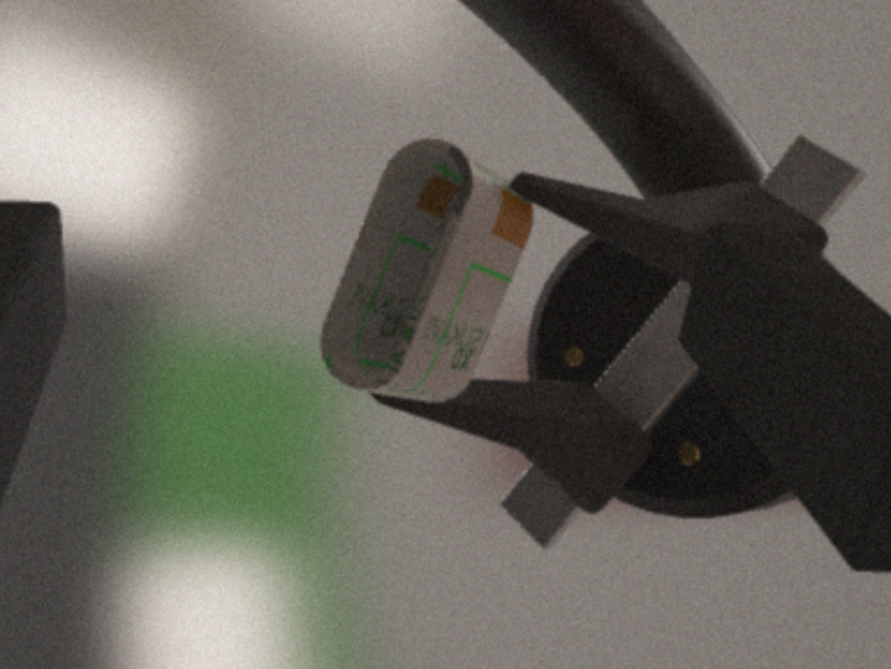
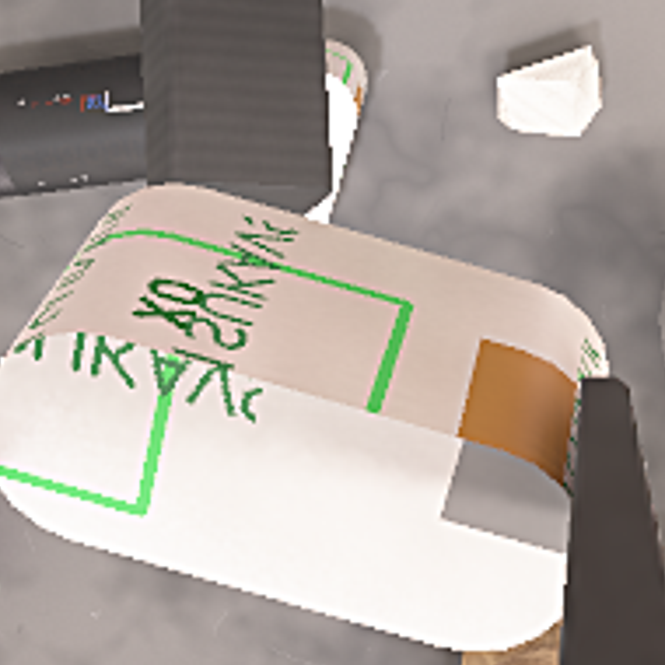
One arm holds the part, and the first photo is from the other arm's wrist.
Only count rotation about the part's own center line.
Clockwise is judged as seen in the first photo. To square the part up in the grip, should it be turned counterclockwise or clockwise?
Clockwise
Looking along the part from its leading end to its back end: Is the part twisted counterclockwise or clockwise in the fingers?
Counterclockwise
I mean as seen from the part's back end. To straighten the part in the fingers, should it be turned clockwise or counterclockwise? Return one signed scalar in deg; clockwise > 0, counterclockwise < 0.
-17
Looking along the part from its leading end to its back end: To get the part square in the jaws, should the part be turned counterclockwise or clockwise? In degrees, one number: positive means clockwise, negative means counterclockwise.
17
